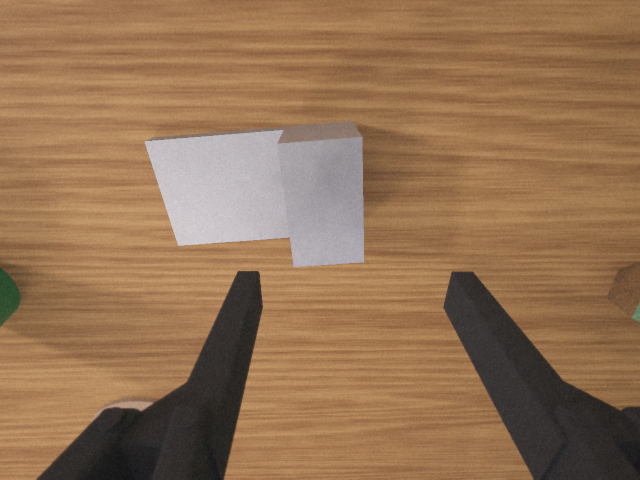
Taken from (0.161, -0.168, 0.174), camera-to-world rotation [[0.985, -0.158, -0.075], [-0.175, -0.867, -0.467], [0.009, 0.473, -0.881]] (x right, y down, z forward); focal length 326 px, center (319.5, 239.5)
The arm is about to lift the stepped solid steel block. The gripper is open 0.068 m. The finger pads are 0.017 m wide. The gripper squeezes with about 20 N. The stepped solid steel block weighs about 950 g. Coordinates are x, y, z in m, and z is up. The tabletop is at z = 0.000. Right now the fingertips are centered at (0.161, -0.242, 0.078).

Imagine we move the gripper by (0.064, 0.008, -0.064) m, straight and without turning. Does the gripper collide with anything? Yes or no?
Yes

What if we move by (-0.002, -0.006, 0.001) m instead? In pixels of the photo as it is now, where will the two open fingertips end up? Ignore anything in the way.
(260, 305) and (443, 305)

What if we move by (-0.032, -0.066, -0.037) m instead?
(245, 352) and (365, 351)

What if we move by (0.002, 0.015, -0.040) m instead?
(270, 209) and (420, 210)

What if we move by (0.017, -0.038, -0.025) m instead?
(323, 316) and (463, 316)
